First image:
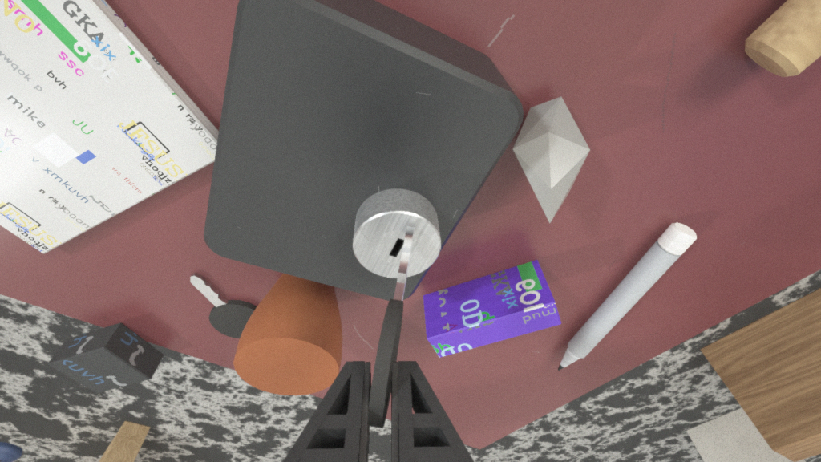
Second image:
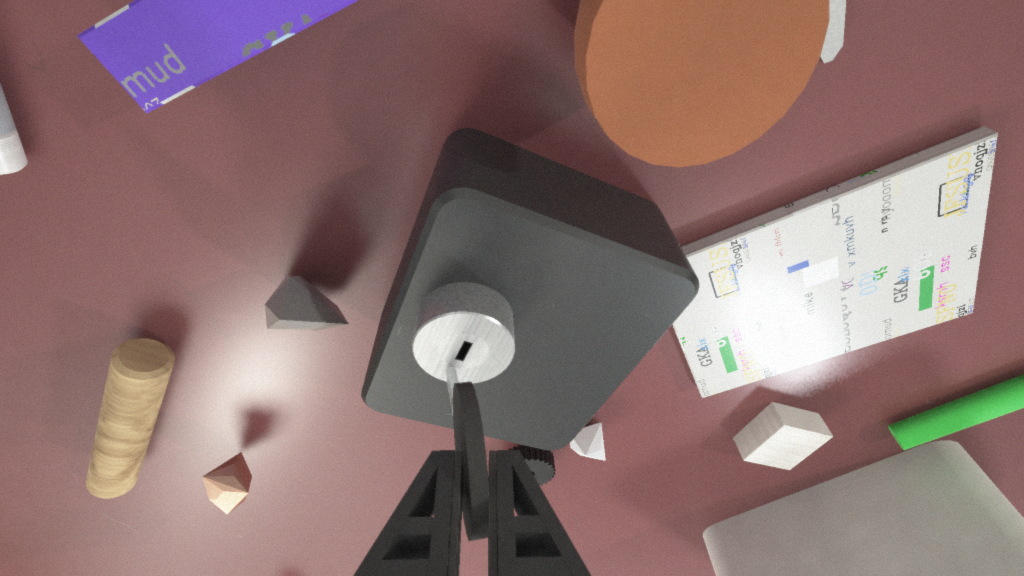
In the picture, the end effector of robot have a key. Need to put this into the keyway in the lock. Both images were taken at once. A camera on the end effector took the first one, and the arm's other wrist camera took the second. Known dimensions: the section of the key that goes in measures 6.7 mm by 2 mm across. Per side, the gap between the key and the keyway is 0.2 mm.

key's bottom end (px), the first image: x=410, y=228
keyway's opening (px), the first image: x=397, y=247
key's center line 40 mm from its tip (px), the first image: x=384, y=379
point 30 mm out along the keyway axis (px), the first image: x=398, y=333
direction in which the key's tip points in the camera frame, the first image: [0.15, -0.86, 0.48]
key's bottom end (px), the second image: x=450, y=374
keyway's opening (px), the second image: x=463, y=351
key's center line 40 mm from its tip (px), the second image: x=472, y=471
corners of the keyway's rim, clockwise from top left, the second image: x=464, y=340, x=473, y=343, x=463, y=361, x=454, y=359
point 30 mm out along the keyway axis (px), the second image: x=457, y=459
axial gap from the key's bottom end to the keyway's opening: 0.7 mm
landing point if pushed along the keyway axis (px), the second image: x=450, y=372
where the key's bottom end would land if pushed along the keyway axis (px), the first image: x=410, y=226
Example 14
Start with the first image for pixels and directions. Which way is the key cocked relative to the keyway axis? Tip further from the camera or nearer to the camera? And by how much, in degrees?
nearer, 22°
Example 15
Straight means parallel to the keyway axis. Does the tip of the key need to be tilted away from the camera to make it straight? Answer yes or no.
yes
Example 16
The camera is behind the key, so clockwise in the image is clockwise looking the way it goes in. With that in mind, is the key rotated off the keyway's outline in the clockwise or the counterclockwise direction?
It's rotated off in the counterclockwise direction.
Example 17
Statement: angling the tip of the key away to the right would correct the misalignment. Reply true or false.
false
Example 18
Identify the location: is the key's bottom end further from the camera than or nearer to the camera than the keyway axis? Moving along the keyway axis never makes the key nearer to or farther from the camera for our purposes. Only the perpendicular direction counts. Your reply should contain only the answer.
nearer
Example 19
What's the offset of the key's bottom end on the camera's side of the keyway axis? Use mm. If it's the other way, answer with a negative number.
7.5
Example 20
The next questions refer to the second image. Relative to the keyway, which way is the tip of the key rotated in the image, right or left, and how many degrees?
Left, 8 degrees
